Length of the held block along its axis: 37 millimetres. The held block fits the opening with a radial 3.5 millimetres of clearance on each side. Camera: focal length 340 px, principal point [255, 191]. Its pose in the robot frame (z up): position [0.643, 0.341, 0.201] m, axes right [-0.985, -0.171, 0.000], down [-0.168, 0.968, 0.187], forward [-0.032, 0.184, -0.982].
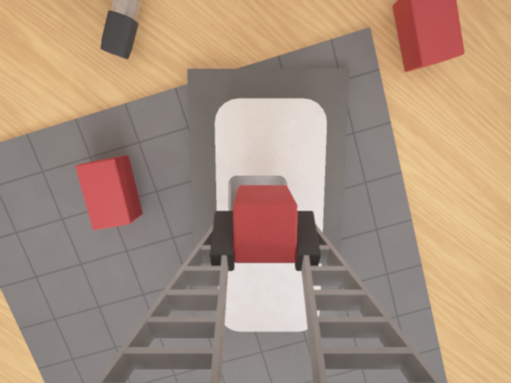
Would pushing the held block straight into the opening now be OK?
Yes. It's lined up and straight, so guide it straight in.
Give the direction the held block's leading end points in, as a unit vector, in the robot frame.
[0.00, 0.00, -1.00]
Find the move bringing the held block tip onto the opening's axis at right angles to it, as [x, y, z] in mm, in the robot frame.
[2.1, 1.7, 0.0]
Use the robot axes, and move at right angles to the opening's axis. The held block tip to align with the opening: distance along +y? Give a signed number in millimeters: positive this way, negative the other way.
2
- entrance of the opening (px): [257, 204]
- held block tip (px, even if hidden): [262, 208]
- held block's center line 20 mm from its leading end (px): [264, 220]
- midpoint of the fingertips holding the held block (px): [263, 219]
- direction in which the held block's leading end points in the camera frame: [0.00, -0.19, 0.98]
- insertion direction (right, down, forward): [0.00, -0.19, 0.98]
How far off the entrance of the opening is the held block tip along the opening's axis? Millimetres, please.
Unclear from nearly end-on: probably 12 to 29 mm. A side view would help.
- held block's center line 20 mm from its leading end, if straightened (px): [264, 220]
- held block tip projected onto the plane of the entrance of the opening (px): [262, 201]
